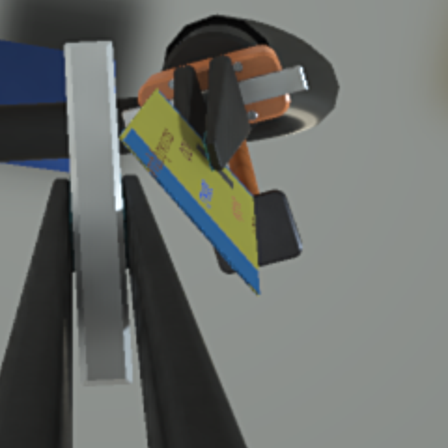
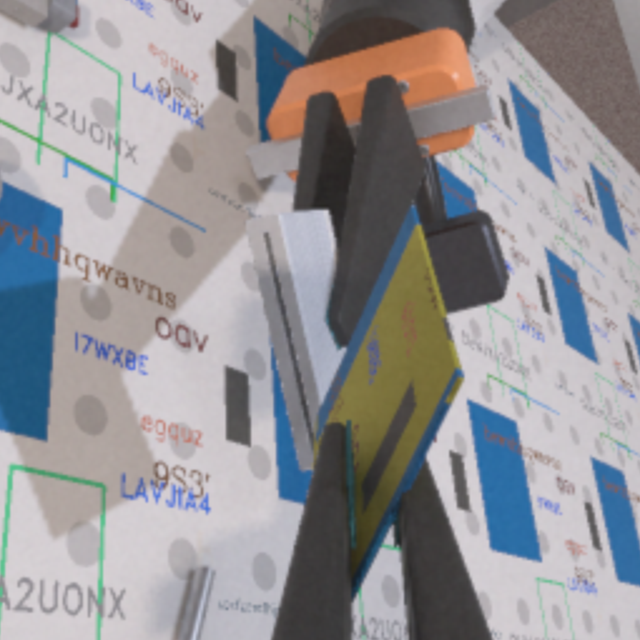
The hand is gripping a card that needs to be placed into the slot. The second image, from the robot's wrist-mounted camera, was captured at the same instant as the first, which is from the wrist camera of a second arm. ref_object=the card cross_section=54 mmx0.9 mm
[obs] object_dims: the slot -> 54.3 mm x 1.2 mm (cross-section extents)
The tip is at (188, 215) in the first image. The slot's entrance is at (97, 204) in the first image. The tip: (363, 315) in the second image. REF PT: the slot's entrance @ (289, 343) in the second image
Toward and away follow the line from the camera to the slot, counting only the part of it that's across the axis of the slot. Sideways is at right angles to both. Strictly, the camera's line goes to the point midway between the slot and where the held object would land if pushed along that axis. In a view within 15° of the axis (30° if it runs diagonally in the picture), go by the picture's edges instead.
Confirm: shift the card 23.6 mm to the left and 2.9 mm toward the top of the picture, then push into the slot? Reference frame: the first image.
No. Tilt the card's rear end 11 degrees to the left and 17 degrees toward the bottom of the picture, pivoting on its tip. Twist it 37 degrees anticlockwise, as seen from its rear end. Then make that move, and guide it straight in.
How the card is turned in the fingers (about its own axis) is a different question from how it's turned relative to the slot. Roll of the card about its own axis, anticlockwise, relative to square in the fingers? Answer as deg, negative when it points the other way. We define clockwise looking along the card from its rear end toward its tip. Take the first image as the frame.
-26
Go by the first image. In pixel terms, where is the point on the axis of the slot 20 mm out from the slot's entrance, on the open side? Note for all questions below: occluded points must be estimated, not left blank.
(97, 204)
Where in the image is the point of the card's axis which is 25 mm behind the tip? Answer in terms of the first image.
(194, 188)
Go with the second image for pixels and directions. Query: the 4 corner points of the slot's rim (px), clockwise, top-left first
(263, 237), (268, 236), (315, 448), (310, 448)
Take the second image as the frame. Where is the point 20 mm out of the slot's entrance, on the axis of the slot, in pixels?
(259, 357)
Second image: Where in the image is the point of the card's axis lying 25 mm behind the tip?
(366, 361)
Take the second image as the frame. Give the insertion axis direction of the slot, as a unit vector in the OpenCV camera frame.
[0.27, -0.08, 0.96]
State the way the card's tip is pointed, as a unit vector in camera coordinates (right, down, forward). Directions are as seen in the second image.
[0.00, -0.31, 0.95]
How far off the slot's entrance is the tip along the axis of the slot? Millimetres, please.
13.2 mm
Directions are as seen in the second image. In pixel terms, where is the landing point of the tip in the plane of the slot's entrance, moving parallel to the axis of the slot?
(378, 308)
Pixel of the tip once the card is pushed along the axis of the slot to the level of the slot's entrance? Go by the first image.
(195, 216)
